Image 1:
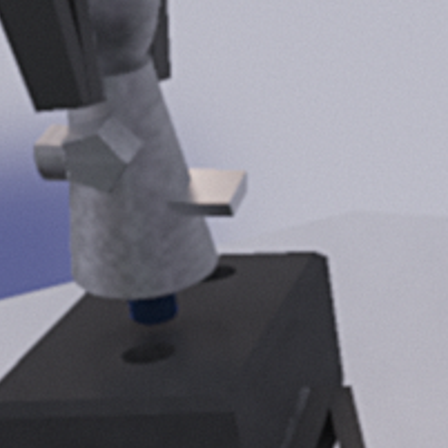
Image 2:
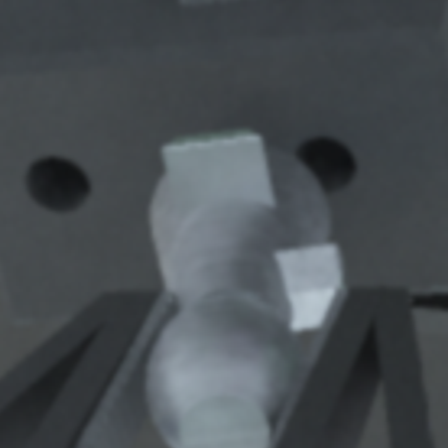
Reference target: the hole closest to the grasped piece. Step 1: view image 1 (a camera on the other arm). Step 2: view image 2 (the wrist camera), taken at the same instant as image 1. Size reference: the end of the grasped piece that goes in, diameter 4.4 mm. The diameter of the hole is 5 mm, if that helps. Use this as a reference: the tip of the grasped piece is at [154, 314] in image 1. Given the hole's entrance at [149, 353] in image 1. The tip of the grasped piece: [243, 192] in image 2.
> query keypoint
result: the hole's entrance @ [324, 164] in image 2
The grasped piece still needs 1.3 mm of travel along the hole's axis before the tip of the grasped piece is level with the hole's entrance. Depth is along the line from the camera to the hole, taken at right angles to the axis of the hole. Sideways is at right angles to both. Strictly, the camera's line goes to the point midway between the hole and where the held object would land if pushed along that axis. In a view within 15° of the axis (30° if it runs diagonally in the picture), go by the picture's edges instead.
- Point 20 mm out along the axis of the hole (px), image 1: [107, 139]
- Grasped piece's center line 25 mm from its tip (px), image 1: [108, 62]
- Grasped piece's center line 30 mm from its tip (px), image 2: [229, 367]
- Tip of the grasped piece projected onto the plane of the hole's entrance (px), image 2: [246, 184]
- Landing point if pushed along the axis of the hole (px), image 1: [157, 326]
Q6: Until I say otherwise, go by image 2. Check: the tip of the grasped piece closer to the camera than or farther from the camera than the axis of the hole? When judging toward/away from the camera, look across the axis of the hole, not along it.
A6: Farther
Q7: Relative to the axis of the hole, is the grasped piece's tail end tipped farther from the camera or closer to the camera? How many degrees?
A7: Closer, 7°
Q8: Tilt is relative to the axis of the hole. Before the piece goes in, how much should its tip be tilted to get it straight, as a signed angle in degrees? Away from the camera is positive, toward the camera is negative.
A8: -7°
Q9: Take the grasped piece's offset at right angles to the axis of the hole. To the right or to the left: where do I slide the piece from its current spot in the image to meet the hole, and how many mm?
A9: To the right, 5 mm
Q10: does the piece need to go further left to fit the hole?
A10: no
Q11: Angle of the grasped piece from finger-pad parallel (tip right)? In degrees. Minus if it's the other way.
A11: -15
